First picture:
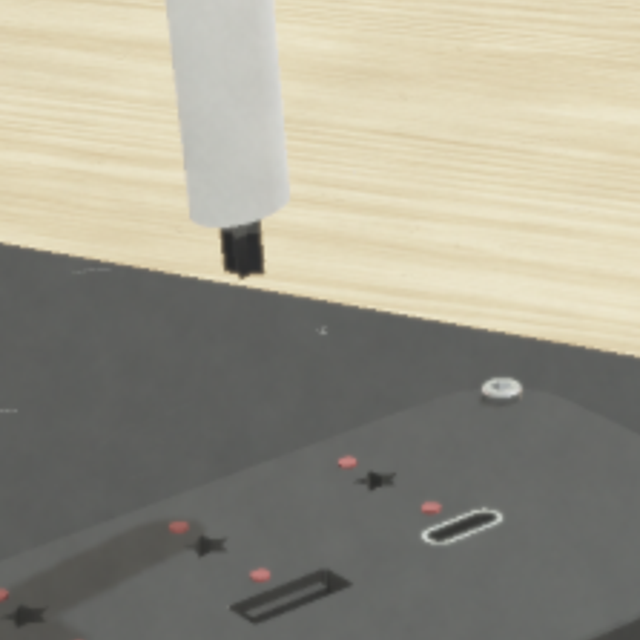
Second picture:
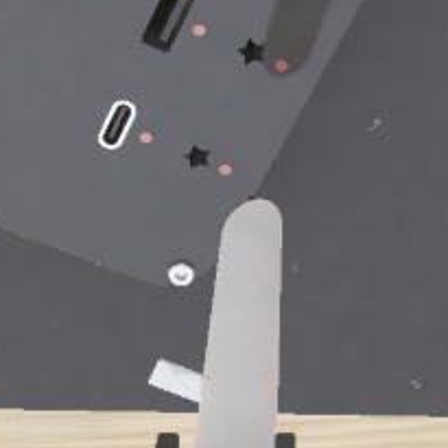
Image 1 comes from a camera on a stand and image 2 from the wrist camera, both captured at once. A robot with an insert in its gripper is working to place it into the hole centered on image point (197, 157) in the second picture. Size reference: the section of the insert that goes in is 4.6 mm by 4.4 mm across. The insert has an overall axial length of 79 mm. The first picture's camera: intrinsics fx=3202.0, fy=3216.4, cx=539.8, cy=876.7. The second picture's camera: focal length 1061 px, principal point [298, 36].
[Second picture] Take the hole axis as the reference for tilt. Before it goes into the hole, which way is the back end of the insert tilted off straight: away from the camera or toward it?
The back end is tilted 4° toward the camera.
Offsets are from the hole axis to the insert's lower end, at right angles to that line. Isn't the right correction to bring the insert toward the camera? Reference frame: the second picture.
No
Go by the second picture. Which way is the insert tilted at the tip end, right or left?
Right
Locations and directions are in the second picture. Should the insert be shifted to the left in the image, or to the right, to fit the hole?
It should be shifted to the left.
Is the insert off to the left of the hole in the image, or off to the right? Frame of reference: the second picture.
It's off to the right.
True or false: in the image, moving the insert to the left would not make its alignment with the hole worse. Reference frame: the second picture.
True
